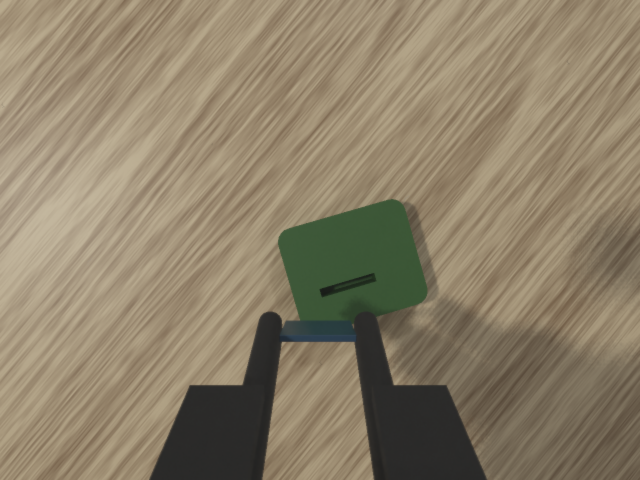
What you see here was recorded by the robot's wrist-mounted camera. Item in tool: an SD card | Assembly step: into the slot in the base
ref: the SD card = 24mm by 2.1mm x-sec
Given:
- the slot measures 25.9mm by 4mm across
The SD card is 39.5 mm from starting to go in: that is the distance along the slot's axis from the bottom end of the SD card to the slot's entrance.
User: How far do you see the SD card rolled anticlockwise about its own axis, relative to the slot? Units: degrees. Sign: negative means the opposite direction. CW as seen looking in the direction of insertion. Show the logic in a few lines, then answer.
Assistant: Across its leading end, its midline runs from (286, 322) to (350, 322)
Matched to the slot, that would run from (287, 331) to (348, 314)
So it's rolled about 16° clockwise
=> -16
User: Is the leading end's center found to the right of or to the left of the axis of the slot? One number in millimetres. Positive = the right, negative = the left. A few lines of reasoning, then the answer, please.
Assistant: Leading end at (318, 322), slot at (348, 285)
Gap along the axis ≈ 39.5 mm
Pushed straight in, it lands at (312, 306)
Its miss has a component of 35.3 px to the left
Scale that way ≈ 2.21 px/mm
Offset = 35.3 / 2.21 = 16.0 mm
=> -16.0
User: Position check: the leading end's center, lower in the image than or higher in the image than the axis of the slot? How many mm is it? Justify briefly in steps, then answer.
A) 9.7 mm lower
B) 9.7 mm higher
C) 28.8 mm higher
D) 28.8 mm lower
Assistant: Leading end at (318, 322), slot at (348, 285)
Gap along the axis ≈ 39.5 mm
Pushed straight in, it lands at (312, 306)
Its miss has a component of 21.5 px toward the bottom of the picture
Scale that way ≈ 2.21 px/mm
Offset = 21.5 / 2.21 = 9.7 mm
=> A
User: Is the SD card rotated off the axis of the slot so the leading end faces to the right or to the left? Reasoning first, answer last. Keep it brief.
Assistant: Leading end at (318, 322)
30 mm back along its center line: (318, 337)
If it were straight, that would be at (323, 340)
The difference has a component of 5.8 px to the left
At about 3.16 px/mm, that's 5.8 / 3.16 = 1.8 mm
Its back end leans asin(1.8 / 30) = 3° that way, so its leading end points to the right
=> right
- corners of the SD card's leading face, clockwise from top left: (286, 320), (350, 320), (350, 325), (286, 325)
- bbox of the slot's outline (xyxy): [319, 272, 376, 297]
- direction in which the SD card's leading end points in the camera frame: [0.00, 0.01, 1.00]
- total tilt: 4°
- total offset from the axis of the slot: 18.7 mm
